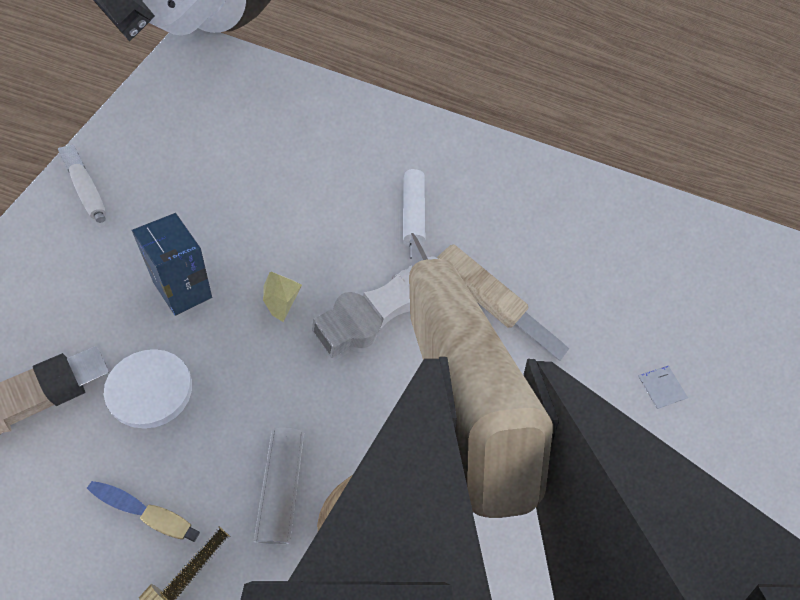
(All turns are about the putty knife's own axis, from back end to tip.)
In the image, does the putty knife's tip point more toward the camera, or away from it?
away
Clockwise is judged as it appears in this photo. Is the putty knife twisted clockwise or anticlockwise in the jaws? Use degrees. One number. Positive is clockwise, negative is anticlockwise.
-5
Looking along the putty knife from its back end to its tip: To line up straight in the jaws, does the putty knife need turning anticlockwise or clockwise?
clockwise
